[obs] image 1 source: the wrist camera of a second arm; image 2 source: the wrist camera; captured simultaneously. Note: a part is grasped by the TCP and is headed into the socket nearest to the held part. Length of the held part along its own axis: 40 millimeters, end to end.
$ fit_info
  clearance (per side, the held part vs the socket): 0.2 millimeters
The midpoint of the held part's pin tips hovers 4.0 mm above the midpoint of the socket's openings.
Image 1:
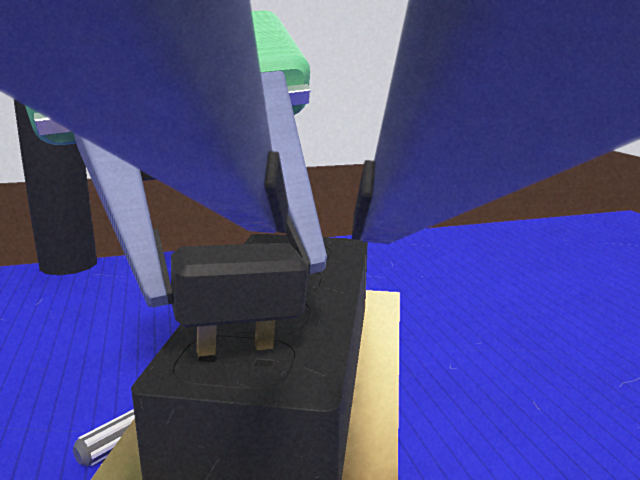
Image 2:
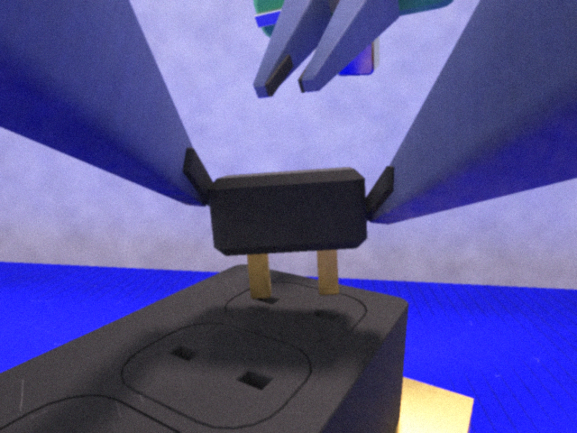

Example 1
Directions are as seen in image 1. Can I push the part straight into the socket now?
Not yet. Swing the part's back end 5.1° left, pivoting on its bottom. Twist it 28.0° clockwise, as seen from its back end. Then slide it straight in.
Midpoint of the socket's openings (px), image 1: [235, 360]
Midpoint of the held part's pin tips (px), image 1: [235, 350]
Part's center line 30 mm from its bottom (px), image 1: [239, 278]
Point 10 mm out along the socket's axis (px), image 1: [234, 336]
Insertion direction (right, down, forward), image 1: [-0.01, 0.94, 0.33]
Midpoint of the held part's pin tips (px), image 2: [295, 295]
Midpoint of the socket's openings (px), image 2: [295, 306]
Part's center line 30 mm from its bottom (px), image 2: [288, 203]
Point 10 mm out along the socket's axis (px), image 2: [295, 277]
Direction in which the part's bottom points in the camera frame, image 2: [0.07, 0.98, 0.16]
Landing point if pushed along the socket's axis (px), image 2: [294, 306]
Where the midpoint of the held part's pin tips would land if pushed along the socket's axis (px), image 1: [235, 359]
